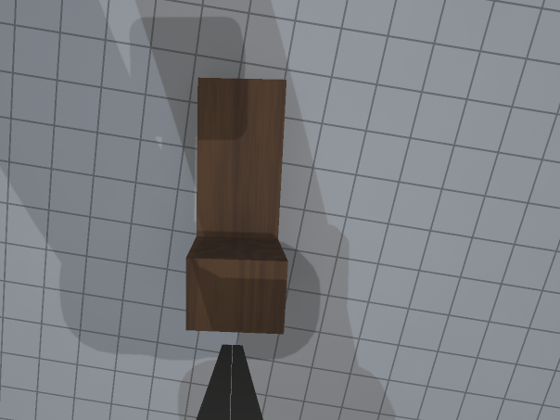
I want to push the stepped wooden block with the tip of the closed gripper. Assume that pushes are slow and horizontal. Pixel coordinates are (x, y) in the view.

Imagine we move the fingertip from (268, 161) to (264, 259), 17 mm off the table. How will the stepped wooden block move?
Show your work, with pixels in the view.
In the view, it goes mostly down.
The center of mass is at (237, 227).
The push's line passes right of the center of mass.
Pushing down, right of the center of mass, turns it clockwise.
Answer: It slides, and turns clockwise by about 5° (seen from above).
